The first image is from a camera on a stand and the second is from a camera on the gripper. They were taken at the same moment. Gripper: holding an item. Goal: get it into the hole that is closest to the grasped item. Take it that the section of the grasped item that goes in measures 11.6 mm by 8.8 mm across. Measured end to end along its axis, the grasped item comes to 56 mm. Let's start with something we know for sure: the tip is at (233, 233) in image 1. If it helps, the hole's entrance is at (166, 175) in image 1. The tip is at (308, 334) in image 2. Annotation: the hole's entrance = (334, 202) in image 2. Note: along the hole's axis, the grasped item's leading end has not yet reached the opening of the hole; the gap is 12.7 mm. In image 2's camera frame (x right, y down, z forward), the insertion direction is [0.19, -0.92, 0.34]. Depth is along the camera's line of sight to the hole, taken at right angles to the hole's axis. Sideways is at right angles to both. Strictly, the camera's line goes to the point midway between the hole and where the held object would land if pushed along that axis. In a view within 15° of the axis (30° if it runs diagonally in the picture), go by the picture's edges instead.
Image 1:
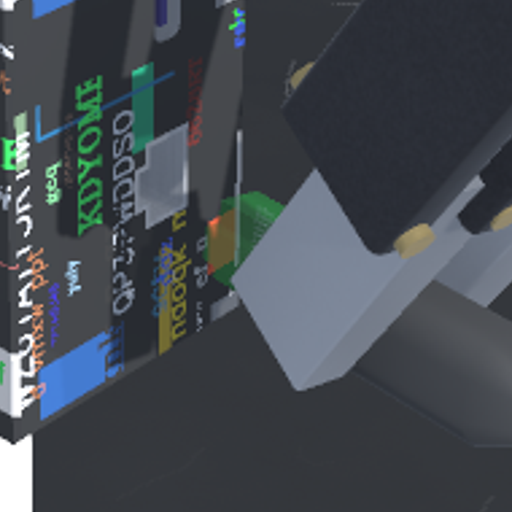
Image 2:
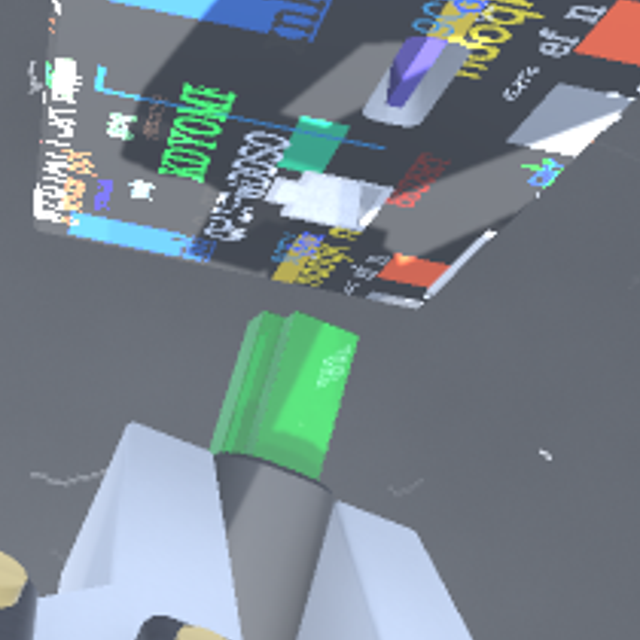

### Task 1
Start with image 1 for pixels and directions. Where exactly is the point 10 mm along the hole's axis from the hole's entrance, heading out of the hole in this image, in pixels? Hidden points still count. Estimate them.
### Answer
(219, 200)
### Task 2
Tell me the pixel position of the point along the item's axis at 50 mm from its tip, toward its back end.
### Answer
(499, 388)
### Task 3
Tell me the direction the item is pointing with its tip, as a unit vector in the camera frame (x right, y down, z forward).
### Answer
[-0.65, -0.27, 0.71]
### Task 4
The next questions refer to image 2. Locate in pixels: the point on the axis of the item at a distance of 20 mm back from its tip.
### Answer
(250, 528)
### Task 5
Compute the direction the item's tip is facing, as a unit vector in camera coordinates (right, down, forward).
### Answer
[0.32, -0.88, 0.36]
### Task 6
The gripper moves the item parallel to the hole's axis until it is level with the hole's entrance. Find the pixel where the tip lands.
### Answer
(326, 214)
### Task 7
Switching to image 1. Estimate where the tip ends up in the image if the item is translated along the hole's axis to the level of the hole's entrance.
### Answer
(166, 201)
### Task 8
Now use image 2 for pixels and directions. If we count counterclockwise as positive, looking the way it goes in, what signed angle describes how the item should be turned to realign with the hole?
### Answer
8°
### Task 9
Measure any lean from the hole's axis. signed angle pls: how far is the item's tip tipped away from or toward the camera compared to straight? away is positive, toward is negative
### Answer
+3°
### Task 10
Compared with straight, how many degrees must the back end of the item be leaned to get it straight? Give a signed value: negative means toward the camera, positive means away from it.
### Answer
+3°
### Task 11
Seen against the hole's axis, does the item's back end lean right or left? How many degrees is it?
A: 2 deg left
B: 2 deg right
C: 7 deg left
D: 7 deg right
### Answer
C
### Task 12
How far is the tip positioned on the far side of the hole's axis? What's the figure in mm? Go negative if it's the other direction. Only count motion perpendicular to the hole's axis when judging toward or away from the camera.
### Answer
4
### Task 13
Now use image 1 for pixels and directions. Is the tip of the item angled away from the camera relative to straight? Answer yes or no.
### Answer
yes
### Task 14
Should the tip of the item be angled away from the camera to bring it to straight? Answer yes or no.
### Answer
no
